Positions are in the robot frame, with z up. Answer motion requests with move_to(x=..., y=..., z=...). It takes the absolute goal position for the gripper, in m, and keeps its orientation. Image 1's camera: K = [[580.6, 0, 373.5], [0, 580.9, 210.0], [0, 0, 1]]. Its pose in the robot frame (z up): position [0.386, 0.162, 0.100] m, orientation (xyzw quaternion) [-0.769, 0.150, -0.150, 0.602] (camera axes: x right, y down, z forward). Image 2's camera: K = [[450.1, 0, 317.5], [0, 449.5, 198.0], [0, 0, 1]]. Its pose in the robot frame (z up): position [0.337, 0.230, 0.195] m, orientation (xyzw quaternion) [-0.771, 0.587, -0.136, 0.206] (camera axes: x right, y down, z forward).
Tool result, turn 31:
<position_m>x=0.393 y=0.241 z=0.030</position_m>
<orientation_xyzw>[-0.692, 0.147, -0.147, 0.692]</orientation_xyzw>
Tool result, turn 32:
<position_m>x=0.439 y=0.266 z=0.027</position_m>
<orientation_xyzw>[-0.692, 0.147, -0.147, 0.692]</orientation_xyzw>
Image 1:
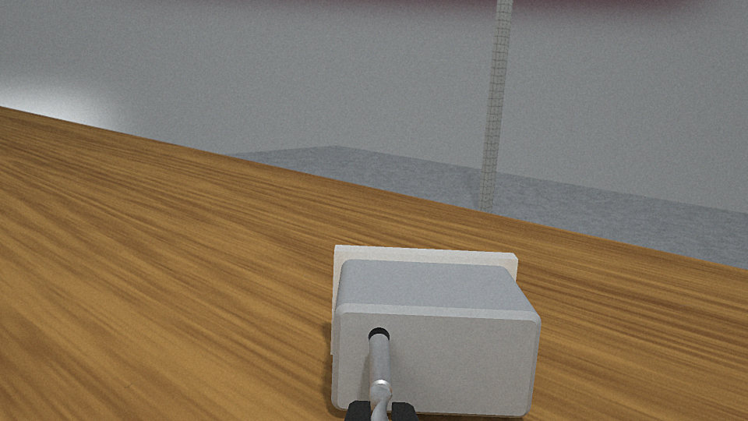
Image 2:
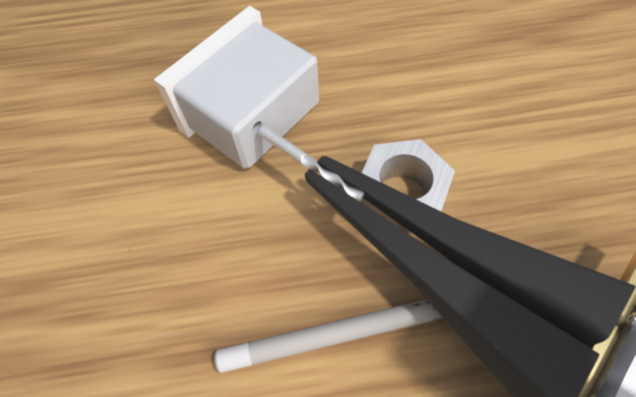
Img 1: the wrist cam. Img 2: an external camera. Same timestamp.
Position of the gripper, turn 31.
x=0.393 y=0.241 z=0.030
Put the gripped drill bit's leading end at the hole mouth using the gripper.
move_to(x=0.440, y=0.269, z=0.027)
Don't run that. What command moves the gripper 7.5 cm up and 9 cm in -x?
move_to(x=0.349, y=0.266, z=0.102)
